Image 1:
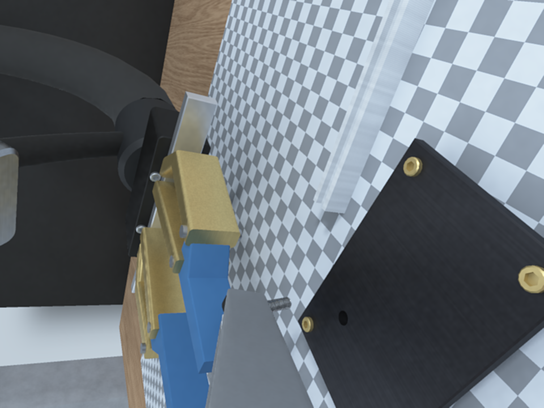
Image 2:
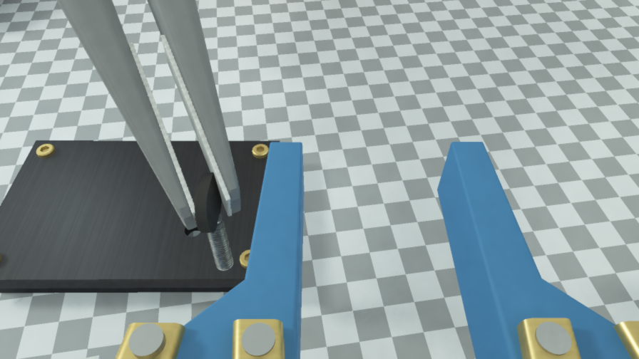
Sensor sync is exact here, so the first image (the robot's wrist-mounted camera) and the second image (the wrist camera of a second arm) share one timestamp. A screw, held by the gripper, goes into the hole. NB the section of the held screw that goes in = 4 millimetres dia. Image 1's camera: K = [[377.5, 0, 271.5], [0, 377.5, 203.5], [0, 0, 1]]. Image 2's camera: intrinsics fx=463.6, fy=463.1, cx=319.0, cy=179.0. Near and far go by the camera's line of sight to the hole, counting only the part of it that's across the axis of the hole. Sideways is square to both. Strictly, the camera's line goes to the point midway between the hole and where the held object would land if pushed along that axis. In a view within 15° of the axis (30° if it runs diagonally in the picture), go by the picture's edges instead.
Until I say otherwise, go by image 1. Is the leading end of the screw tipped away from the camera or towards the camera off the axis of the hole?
Away
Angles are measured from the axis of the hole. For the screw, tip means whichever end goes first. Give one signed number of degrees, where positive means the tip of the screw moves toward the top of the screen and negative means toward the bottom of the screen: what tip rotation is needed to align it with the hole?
-7
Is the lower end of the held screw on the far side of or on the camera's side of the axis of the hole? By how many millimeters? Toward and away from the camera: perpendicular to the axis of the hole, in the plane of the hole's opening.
Far side, 18.0 mm
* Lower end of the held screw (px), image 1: (287, 302)
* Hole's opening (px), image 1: (343, 318)
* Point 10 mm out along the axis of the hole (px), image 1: (315, 319)
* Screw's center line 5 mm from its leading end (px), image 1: (276, 304)
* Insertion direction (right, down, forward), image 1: [0.87, 0.10, 0.47]
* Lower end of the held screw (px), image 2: (224, 264)
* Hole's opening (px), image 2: (193, 229)
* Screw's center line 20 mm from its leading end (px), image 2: (207, 198)
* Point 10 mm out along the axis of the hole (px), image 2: (185, 206)
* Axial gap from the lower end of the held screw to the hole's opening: 8.1 mm
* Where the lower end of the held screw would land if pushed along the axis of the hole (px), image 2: (229, 281)
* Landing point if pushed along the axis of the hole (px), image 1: (308, 302)
